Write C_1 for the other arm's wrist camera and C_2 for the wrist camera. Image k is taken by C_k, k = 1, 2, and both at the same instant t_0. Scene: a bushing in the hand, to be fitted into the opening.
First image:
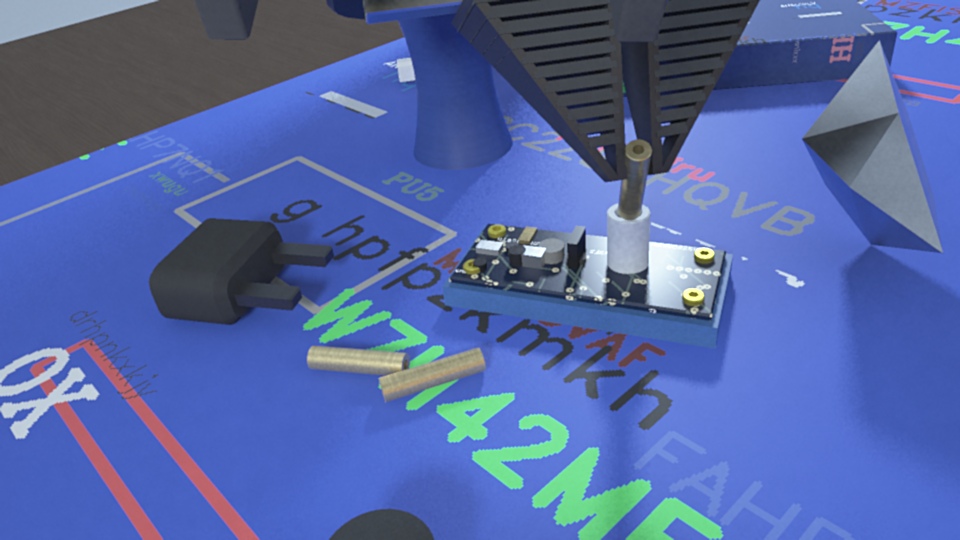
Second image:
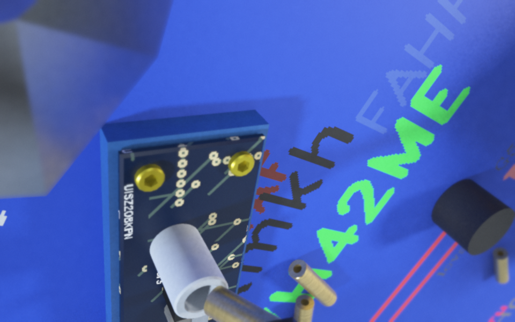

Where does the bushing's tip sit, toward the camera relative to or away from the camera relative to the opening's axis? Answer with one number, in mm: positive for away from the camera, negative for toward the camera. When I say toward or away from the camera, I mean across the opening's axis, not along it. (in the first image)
-2.0

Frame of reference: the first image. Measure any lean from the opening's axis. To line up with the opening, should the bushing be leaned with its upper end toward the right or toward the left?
Its upper end should be leaned toward the left.

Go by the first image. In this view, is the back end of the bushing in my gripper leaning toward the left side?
No

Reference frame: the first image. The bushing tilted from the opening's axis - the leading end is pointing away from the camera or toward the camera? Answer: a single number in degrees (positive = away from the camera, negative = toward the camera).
27

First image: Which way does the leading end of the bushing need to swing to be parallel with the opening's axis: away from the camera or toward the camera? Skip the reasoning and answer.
Toward
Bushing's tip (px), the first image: (629, 210)
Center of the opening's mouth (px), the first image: (628, 211)
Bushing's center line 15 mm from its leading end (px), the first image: (634, 178)
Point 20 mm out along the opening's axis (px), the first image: (629, 144)
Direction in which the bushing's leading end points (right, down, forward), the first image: [0.09, 0.47, 0.88]
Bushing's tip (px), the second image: (214, 300)
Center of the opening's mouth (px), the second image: (202, 299)
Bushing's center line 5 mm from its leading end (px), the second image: (234, 311)
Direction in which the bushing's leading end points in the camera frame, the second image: [-0.80, -0.29, 0.52]
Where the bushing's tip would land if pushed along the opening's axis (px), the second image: (211, 294)
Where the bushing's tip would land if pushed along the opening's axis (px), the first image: (629, 215)

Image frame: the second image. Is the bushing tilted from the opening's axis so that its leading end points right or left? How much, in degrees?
27° left

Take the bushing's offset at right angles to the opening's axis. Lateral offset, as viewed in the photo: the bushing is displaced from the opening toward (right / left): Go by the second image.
Right

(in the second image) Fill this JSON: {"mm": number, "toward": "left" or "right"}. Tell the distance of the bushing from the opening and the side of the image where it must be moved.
{"mm": 2.0, "toward": "left"}
